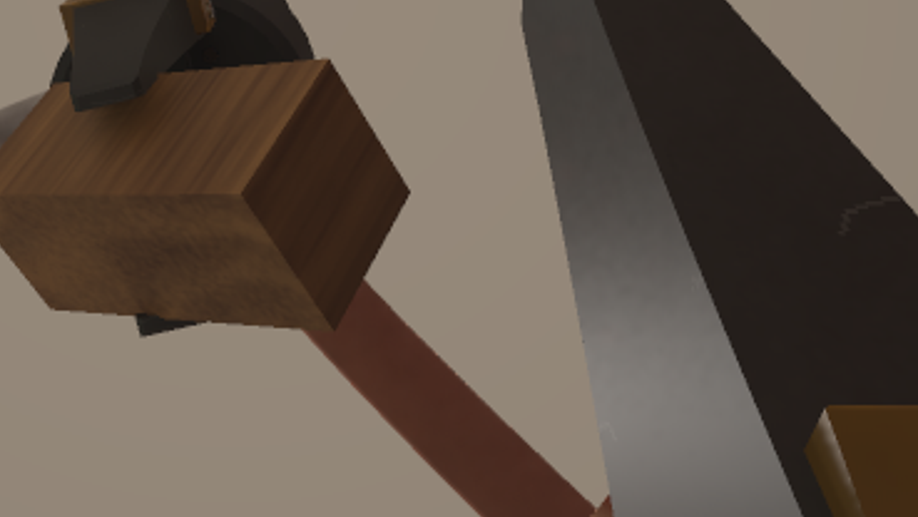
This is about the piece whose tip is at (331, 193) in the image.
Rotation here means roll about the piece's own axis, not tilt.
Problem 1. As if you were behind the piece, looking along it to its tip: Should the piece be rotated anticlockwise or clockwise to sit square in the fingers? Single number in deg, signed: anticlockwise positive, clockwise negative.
23
